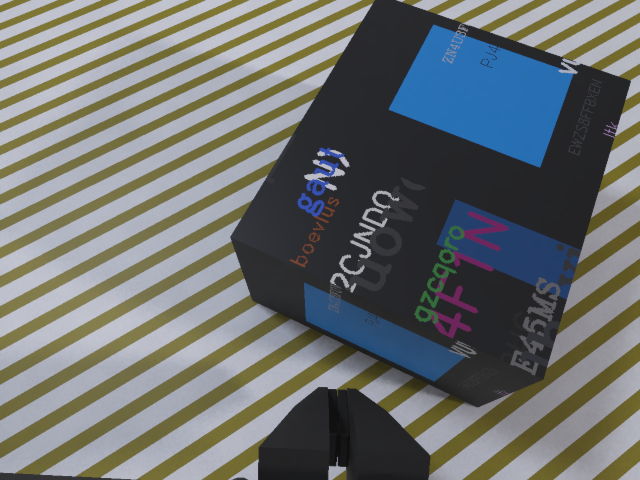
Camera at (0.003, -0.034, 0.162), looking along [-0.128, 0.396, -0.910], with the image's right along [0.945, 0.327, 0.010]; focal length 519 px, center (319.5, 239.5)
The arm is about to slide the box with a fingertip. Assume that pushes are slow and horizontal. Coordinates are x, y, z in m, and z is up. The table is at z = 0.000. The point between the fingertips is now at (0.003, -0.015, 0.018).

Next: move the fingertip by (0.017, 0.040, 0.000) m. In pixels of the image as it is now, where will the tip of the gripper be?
(435, 289)

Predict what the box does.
It slides, and turns counterclockwise by about 15° (seen from above).

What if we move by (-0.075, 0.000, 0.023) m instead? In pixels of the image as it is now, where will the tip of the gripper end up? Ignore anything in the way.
(47, 284)
